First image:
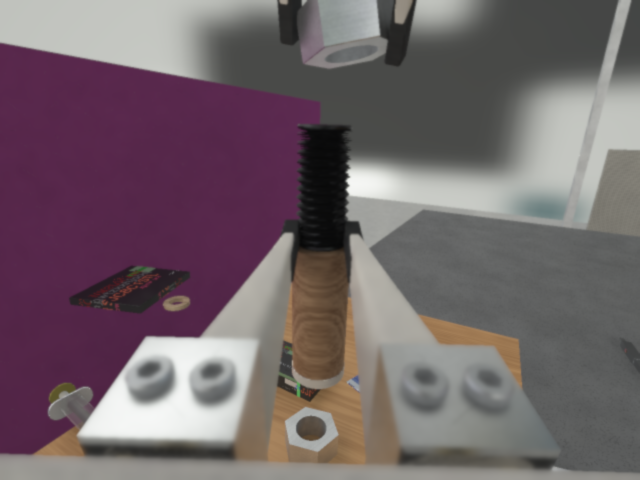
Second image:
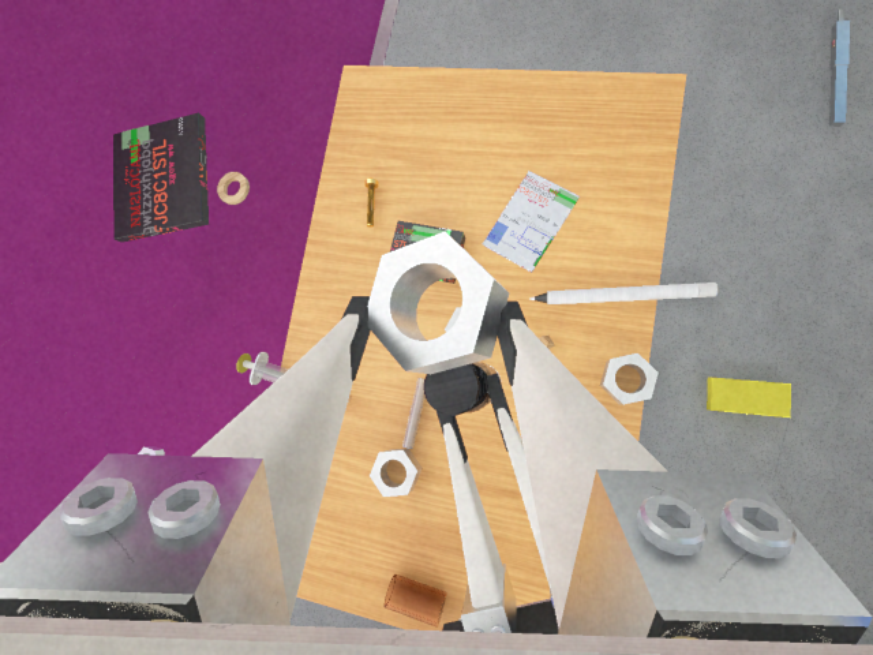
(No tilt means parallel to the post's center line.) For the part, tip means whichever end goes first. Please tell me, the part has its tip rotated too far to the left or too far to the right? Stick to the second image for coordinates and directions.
Too far to the right.
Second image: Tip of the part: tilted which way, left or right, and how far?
12° to the right
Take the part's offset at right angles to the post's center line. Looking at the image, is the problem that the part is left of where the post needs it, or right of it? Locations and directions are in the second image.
It's right of it.
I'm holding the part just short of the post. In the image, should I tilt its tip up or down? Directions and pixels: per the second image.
Up
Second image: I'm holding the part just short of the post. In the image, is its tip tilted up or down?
Down
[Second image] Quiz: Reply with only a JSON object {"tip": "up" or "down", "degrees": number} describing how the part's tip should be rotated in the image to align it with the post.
{"tip": "up", "degrees": 2}
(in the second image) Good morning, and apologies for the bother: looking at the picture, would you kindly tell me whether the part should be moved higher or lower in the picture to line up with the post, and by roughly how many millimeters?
Lower, by 21.7 mm
